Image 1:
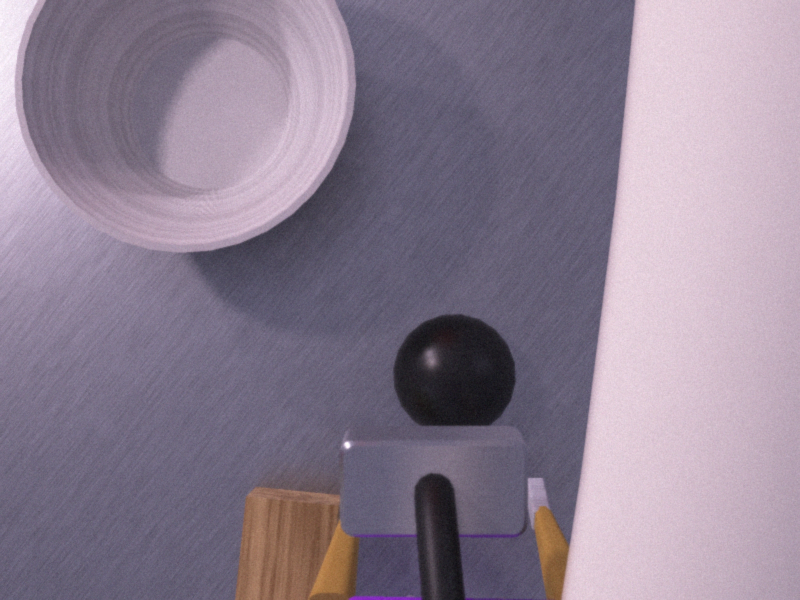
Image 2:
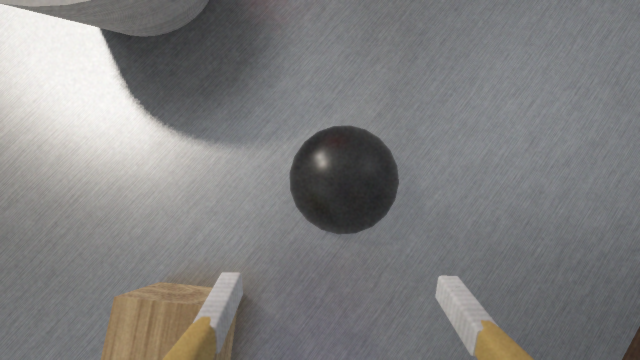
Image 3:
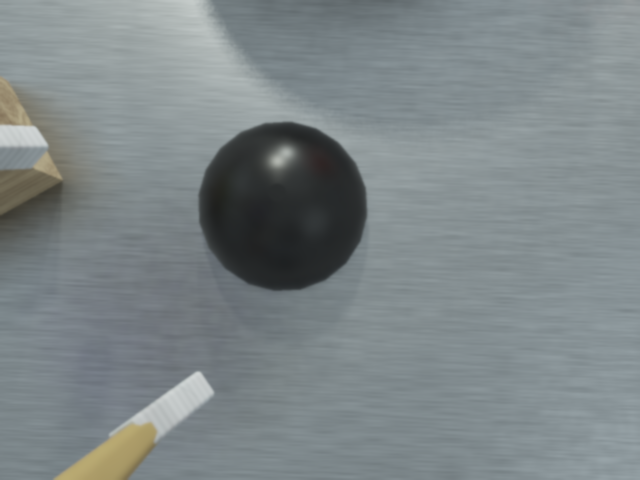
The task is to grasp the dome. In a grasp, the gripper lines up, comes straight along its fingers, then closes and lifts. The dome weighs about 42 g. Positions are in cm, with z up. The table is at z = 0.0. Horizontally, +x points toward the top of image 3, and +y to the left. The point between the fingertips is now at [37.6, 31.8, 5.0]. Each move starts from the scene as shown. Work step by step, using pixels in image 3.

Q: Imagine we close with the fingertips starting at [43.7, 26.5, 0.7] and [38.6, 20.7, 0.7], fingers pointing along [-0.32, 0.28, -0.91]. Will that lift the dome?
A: Open fingertips: [303, 108] and [458, 243]
Their height above the table: 0.7 cm
Way in: clear.
The fingers overlap it by 0.3 cm from their tips.
They only catch its edge, so the first finger pushes it aside.
Answer: No

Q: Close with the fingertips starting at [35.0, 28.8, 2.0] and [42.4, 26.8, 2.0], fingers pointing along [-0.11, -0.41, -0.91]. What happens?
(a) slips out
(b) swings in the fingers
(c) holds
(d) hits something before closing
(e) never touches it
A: Open fingertips: [233, 346] and [292, 132]
Their height above the table: 2.0 cm
Way in: a finger hits the dome at [279, 128].
Answer: d
